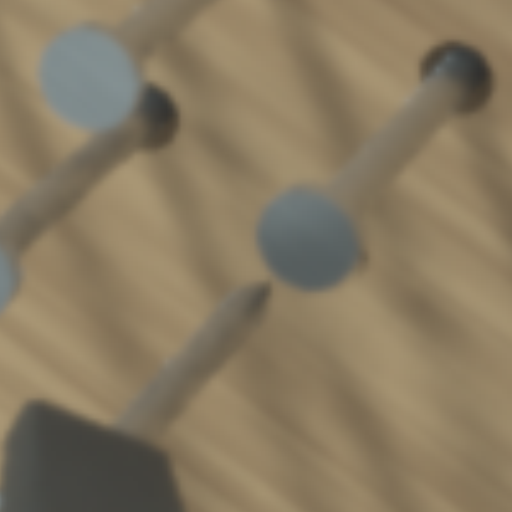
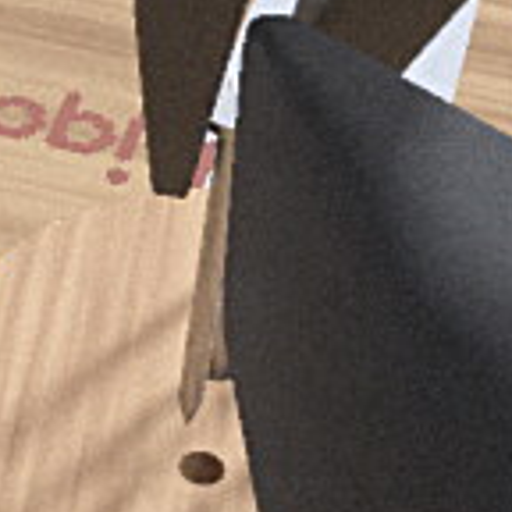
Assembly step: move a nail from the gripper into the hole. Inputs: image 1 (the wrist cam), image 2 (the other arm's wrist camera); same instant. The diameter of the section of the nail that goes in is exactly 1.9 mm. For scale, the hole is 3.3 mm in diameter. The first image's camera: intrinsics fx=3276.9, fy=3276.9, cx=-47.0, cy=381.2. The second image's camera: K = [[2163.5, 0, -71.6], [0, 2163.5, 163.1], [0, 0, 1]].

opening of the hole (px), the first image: (331, 254)
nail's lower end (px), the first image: (268, 282)
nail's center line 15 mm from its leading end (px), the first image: (149, 414)
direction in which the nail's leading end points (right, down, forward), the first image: [0.40, -0.38, 0.83]
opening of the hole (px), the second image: (201, 468)
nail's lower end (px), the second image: (186, 424)
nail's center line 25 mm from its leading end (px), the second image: (227, 159)
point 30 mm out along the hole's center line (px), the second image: (242, 147)
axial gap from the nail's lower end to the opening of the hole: 2.8 mm
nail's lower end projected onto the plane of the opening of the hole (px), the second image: (183, 450)
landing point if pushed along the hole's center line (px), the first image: (290, 259)
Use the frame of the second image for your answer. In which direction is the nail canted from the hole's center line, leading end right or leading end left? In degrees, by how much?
left, 1°
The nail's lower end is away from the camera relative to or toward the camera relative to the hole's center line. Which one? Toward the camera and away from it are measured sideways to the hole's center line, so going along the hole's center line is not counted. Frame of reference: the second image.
away
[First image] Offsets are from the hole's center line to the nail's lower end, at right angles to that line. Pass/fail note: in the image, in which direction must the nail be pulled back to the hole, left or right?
Right
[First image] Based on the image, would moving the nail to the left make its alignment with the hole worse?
Yes
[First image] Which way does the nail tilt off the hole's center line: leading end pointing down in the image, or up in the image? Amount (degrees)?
down, 1°
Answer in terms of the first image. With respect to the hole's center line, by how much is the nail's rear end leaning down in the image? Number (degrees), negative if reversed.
-1
